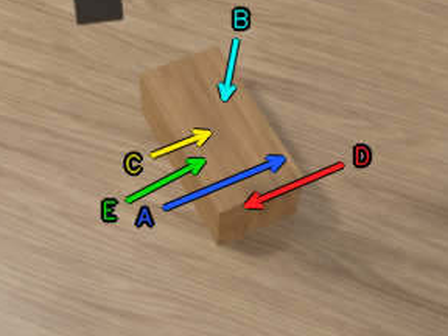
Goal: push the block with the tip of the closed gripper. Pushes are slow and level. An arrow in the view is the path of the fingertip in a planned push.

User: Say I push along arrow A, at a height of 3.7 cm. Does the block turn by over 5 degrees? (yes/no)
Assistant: yes
